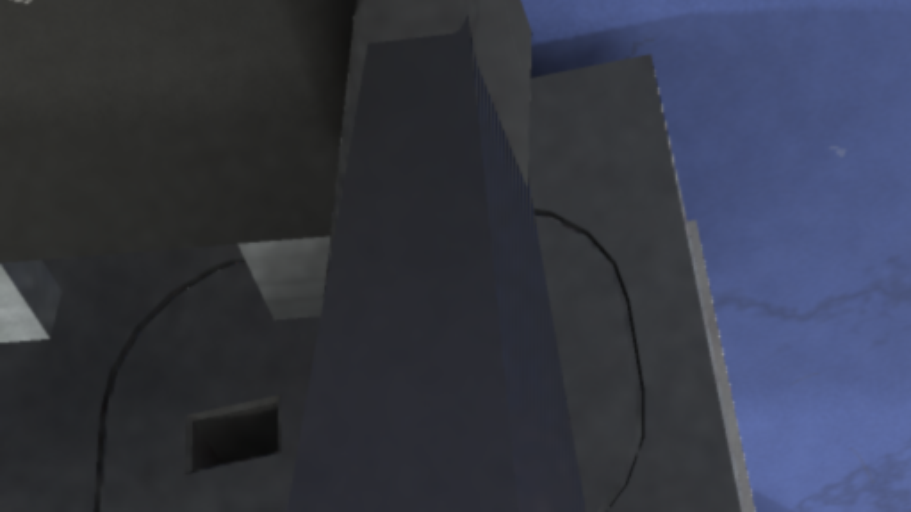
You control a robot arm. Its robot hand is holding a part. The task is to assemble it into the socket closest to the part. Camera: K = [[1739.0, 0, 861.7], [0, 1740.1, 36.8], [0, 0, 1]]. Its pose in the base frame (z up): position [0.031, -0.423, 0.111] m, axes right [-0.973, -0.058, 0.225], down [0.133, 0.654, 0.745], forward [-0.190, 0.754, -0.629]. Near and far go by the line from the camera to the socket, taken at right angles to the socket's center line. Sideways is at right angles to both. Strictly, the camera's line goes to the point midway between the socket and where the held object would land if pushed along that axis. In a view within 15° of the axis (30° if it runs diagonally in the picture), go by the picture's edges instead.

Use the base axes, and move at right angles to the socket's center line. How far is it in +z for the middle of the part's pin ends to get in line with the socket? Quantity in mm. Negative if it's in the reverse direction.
0

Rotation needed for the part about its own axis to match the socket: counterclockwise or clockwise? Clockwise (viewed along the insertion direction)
counterclockwise

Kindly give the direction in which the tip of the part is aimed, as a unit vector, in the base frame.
[-0.06, 1.00, 0.03]

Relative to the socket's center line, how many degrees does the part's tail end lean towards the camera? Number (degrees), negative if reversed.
-1

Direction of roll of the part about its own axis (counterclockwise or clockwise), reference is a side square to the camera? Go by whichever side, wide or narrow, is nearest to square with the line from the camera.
clockwise

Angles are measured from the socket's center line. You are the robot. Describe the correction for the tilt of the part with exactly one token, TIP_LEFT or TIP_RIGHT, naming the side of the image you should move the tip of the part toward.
TIP_RIGHT

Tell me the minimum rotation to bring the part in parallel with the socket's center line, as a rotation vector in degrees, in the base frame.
[-2, 0, 2]

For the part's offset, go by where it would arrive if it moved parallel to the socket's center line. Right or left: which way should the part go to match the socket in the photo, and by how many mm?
Right, 9 mm

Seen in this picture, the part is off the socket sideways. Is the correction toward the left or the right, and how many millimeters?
Toward the right, 9 mm
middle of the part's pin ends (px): (169, 309)
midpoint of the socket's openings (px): (371, 403)
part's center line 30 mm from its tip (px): (14, 31)
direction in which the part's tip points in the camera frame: [0.01, 0.67, 0.75]
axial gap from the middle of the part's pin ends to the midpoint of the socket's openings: 18 mm
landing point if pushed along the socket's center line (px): (248, 427)
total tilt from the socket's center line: 3 deg
